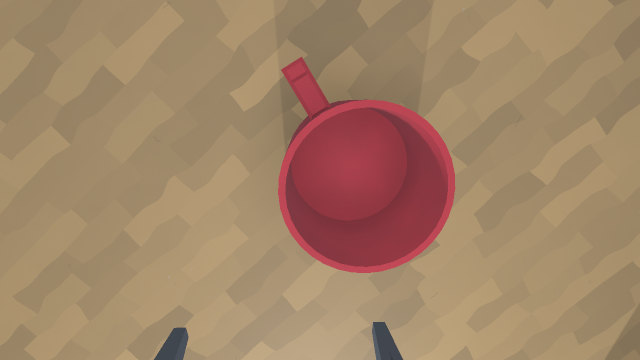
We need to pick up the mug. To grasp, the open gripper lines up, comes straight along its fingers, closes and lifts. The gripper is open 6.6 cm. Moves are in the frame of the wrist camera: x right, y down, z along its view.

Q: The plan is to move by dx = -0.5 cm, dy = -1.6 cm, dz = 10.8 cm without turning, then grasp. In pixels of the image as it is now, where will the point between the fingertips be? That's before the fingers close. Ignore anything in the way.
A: (290, 237)

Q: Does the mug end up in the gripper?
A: No.
